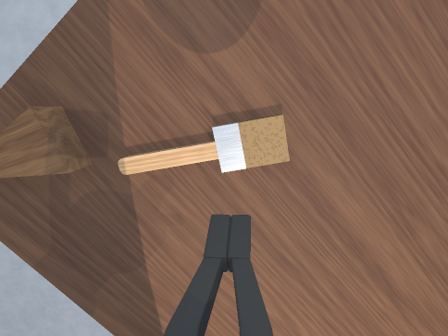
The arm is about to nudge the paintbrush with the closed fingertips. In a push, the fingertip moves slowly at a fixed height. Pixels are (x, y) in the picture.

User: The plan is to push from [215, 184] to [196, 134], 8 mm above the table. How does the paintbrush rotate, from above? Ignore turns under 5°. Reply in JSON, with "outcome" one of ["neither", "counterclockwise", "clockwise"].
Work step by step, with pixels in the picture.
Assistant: In the picture, it goes mostly up.
The center of mass is at [219, 149].
The push's line passes left of the center of mass.
Pushing up, left of the center of mass, turns it clockwise.
Answer: {"outcome": "clockwise"}
